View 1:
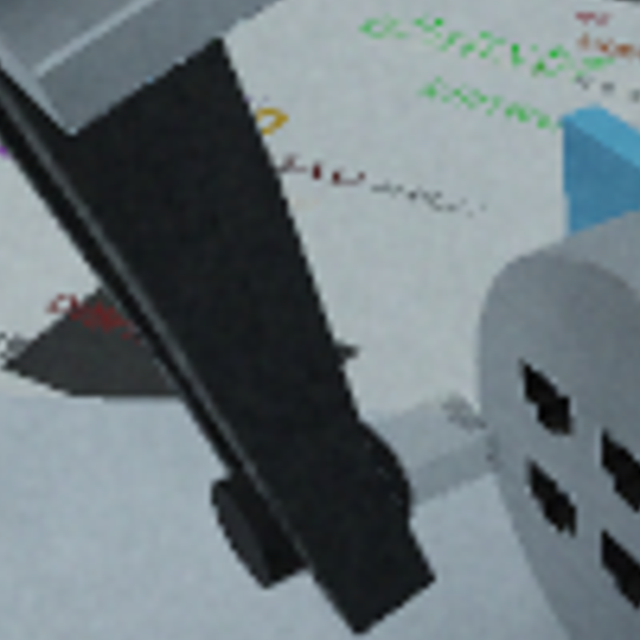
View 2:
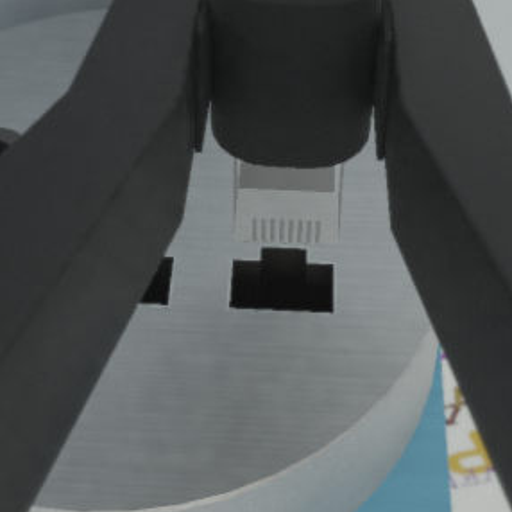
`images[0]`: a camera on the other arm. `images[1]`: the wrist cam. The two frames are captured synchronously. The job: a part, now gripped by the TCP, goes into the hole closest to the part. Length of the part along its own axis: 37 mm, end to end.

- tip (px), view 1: (477, 427)
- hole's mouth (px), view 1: (547, 398)
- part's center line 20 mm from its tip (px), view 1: (351, 484)
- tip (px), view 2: (286, 221)
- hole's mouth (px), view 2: (282, 286)
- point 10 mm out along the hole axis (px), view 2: (284, 229)
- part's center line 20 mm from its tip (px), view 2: (291, 91)
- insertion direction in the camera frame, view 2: [-0.01, 0.79, 0.61]
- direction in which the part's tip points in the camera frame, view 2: [-0.01, 0.79, 0.61]
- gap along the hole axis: 11 mm
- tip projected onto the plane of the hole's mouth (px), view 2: (284, 287)
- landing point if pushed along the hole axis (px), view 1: (546, 397)
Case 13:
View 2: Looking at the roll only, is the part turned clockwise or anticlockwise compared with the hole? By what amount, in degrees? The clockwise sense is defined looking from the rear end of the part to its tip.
0 degrees
